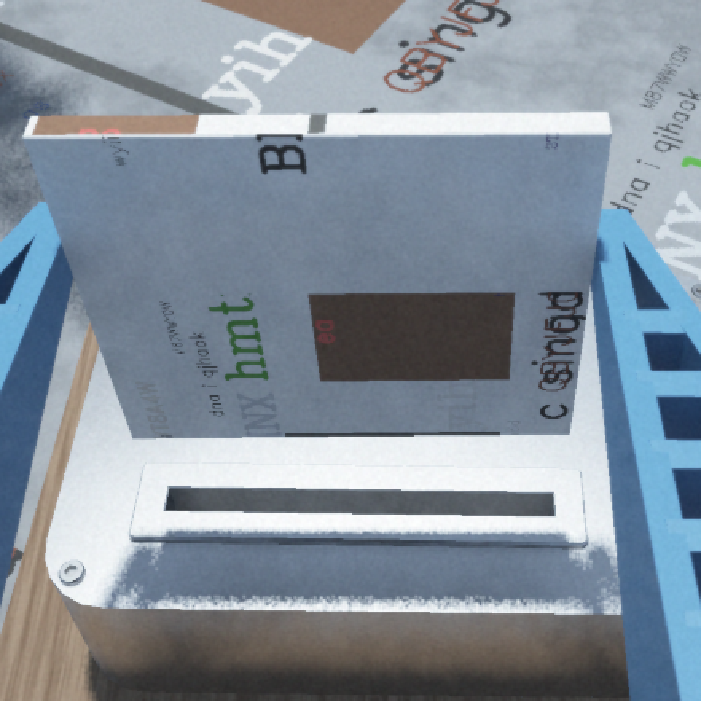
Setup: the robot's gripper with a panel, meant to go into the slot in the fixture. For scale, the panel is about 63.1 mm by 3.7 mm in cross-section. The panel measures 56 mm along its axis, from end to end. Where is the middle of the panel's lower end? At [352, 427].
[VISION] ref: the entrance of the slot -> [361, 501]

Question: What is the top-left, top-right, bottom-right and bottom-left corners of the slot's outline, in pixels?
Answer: [169, 487], [553, 493], [554, 515], [164, 509]

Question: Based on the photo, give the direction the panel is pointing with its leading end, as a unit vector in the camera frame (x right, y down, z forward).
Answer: [0.00, 0.68, 0.74]

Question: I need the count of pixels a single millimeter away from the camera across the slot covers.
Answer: 5.3

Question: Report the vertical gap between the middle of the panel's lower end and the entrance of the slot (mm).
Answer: 25.2 mm

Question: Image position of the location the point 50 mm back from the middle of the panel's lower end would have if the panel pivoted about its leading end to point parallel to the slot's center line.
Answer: [333, 172]

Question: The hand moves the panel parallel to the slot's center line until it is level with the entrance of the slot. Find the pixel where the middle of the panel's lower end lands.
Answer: [358, 514]

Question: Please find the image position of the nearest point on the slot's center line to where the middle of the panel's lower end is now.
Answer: [355, 413]

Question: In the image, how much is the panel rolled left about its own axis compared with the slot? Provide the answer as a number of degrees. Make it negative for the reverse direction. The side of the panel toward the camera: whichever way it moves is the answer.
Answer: -1

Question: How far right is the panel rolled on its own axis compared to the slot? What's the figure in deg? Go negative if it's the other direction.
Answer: 1

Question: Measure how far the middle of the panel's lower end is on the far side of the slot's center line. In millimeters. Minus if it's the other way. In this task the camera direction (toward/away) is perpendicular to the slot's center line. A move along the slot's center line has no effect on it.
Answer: -2.4

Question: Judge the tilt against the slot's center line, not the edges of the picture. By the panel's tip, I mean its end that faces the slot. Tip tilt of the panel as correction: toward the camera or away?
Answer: As correction, the tip should be tilted 2° away from the camera.

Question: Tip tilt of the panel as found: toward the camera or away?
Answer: As found, the tip is tilted 2° toward the camera.

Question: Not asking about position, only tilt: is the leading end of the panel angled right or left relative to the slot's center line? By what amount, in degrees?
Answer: Right, 1 degree

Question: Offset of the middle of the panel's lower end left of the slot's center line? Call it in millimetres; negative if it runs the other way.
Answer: 0.5

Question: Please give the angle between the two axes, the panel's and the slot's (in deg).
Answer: 2 degrees
